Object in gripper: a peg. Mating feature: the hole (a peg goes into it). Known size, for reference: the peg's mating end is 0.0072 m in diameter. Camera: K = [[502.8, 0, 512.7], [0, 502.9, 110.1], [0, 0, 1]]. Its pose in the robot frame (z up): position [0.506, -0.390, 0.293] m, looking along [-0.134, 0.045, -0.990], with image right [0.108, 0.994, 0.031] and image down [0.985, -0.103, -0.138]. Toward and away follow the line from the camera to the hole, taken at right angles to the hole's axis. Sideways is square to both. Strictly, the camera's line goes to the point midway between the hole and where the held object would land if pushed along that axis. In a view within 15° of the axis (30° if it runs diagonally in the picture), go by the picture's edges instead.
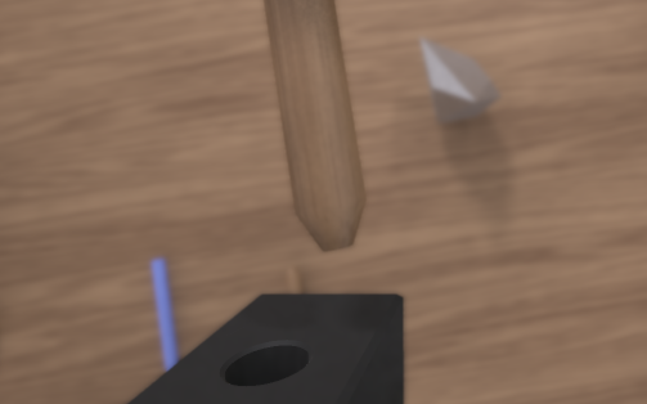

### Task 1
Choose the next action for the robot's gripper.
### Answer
Swing the peg's back end 7 deg right and 11 deg to the near side, pivoting on its tip. Move the peg 6.8 mm left. Then guide it straight in.

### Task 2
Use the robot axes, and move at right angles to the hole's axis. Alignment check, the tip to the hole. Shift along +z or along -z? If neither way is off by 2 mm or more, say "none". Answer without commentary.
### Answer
+z

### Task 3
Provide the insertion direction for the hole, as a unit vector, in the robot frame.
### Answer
[0.98, -0.10, -0.18]

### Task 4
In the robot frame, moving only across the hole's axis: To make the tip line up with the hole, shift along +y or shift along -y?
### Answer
-y

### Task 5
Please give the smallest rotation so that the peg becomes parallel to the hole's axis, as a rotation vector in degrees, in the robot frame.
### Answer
[-1, 8, -10]
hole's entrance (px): [268, 361]
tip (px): [338, 248]
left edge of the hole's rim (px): [224, 369]
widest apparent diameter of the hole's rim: 87 px
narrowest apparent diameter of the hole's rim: 36 px
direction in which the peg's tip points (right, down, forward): [0.19, 0.98, -0.09]
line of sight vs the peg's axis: 84 deg
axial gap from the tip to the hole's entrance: 10.6 mm
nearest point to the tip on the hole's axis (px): [265, 256]
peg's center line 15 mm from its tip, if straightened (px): [335, 104]
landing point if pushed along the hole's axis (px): [339, 347]
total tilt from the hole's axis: 13 deg
